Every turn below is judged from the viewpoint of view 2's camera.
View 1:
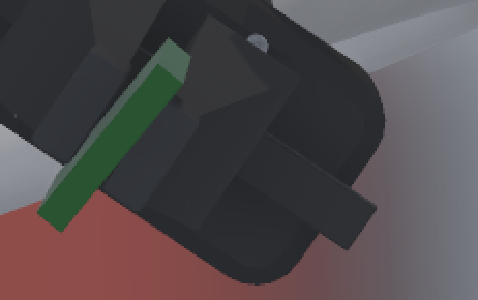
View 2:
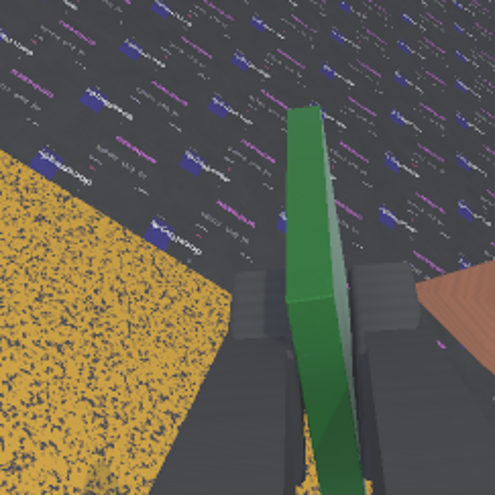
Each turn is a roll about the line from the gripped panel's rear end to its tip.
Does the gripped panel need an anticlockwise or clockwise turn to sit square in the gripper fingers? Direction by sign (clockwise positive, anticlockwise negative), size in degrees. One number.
5
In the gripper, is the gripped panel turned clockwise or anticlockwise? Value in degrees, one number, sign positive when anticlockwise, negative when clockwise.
5
